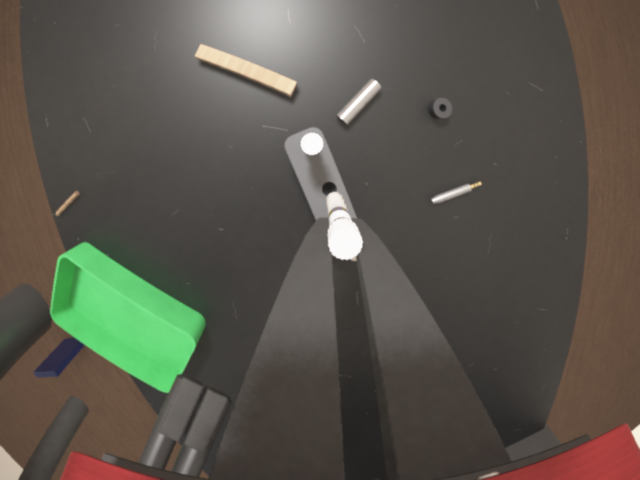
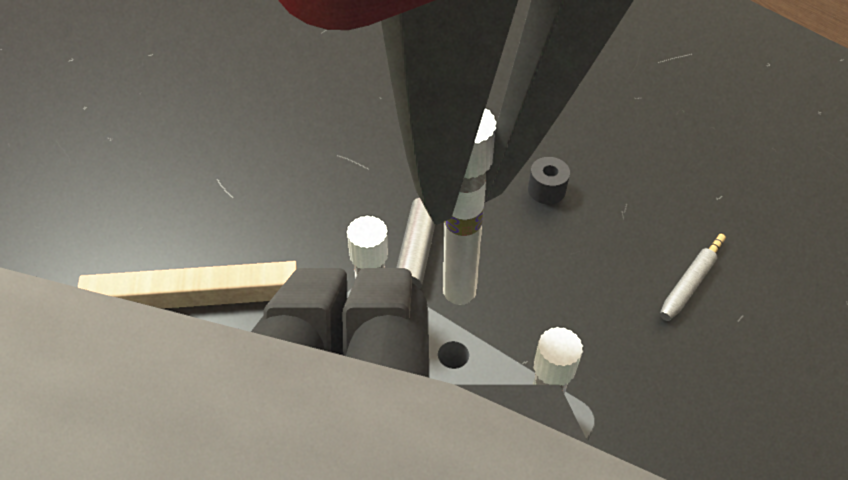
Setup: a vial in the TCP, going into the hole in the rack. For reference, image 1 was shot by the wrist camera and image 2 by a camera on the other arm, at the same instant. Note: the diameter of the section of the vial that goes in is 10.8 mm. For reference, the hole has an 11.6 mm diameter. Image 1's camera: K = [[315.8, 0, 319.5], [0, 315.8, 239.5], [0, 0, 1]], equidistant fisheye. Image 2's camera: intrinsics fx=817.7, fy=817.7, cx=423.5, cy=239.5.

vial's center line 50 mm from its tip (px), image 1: [340, 222]
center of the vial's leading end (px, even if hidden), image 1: [334, 200]
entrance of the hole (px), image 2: [453, 354]
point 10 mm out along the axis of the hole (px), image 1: [330, 191]
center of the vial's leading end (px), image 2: [459, 291]
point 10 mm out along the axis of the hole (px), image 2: [454, 340]
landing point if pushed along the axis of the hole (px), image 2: [454, 356]
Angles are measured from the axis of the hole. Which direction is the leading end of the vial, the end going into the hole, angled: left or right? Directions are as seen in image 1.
right
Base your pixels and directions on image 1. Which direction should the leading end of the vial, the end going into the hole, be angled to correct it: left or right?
left
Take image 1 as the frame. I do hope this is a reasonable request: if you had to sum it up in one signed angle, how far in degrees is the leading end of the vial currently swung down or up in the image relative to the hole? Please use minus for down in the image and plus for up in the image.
+2°
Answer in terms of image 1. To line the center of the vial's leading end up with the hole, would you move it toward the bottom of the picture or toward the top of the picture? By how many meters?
up, 0.0008 m
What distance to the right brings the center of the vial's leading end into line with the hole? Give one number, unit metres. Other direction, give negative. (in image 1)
0.0001
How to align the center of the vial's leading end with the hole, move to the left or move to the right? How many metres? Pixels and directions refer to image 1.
right, 0.0001 m
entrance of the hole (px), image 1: [329, 189]
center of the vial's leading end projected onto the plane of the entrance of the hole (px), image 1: [329, 190]
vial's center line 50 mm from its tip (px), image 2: [464, 196]
